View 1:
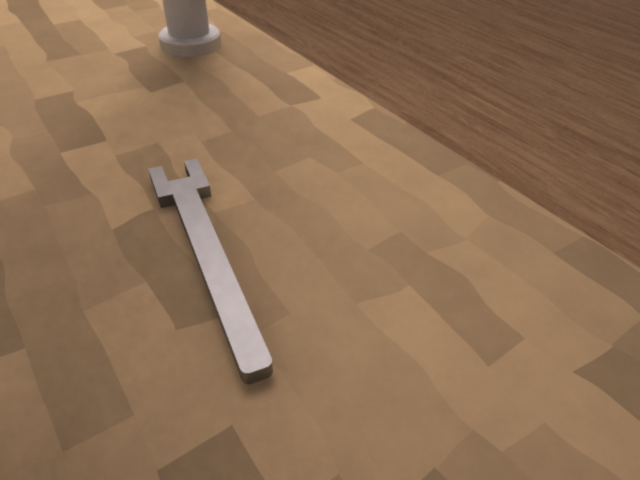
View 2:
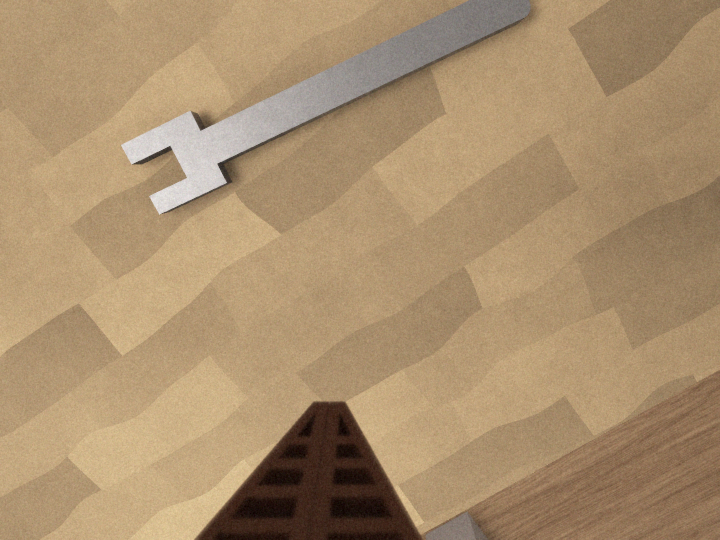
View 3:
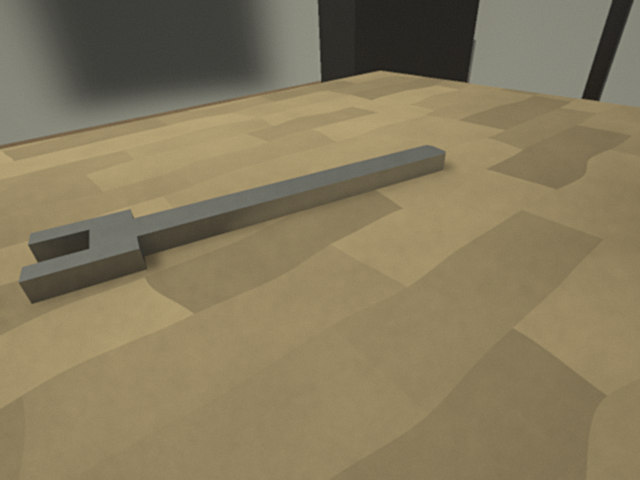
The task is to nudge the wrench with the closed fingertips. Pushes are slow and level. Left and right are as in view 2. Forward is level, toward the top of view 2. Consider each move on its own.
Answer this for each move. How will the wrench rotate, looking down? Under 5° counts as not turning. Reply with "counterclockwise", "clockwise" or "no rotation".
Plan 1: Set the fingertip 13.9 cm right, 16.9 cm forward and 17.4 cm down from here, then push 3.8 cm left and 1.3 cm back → no rotation
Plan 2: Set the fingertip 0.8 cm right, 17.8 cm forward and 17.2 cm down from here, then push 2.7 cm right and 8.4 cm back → clockwise
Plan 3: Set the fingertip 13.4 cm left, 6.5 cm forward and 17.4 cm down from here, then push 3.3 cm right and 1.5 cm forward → no rotation
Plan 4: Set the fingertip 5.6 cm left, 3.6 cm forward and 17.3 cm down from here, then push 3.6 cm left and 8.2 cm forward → clockwise
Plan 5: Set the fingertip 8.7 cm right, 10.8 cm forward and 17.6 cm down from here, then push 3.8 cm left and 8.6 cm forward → counterclockwise
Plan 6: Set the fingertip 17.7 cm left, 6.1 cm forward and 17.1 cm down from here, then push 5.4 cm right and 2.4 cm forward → no rotation
